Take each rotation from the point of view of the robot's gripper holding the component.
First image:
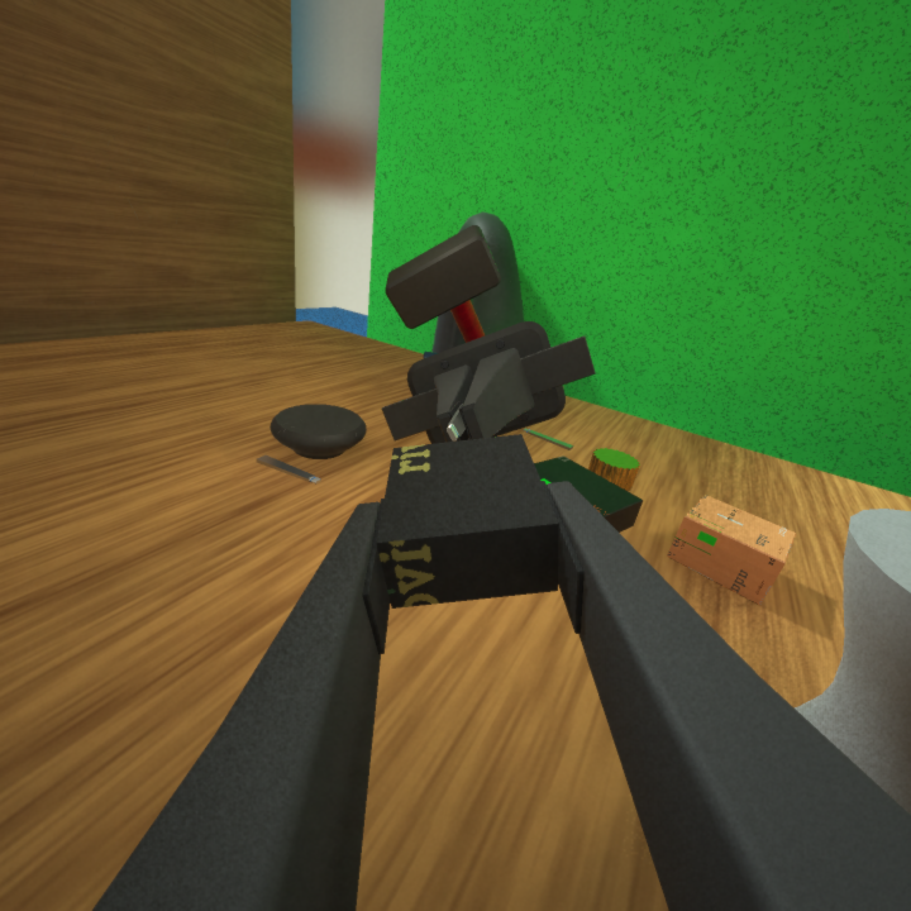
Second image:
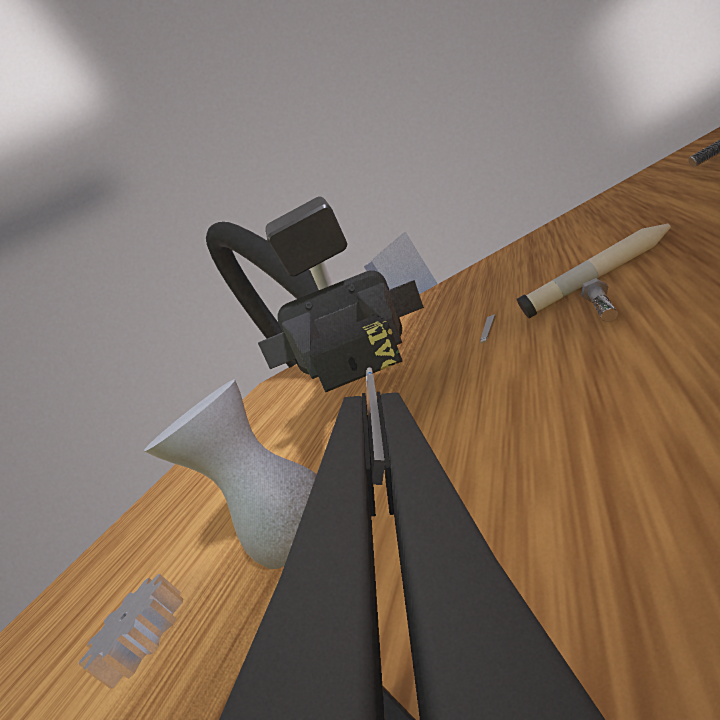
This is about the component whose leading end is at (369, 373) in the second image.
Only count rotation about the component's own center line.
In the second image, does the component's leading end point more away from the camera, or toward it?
Away

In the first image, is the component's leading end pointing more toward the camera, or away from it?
Toward
